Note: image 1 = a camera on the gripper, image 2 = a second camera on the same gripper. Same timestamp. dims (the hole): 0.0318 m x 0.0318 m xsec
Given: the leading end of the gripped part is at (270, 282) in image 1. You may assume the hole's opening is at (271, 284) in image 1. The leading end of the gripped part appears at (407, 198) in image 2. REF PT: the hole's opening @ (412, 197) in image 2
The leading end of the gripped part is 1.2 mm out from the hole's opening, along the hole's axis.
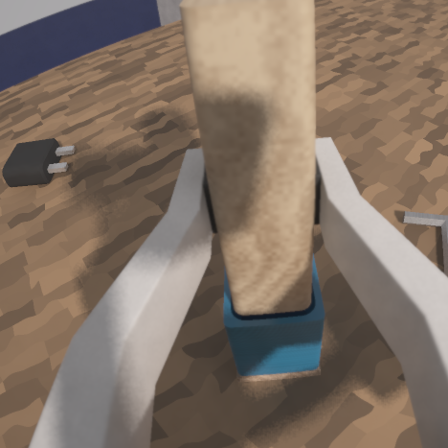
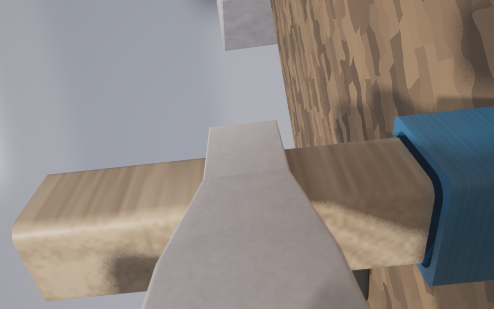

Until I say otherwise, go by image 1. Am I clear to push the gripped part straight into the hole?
Yes. It's lined up and straight, so guide it straight in.
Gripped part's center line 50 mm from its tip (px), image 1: (262, 182)
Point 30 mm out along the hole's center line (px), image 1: (267, 231)
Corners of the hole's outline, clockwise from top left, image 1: (231, 257), (306, 251), (317, 314), (230, 321)
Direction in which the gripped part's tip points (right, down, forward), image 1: [0.07, 0.85, 0.52]
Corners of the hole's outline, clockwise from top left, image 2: (397, 124), (446, 184), (428, 277), (388, 206)
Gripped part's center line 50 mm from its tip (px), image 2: (238, 215)
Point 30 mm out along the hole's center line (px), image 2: (310, 208)
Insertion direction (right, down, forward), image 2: [0.99, -0.11, -0.01]
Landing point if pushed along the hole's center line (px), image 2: (411, 197)
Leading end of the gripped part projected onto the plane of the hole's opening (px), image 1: (270, 284)
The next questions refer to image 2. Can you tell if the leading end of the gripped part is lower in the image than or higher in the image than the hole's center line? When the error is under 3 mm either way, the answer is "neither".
neither
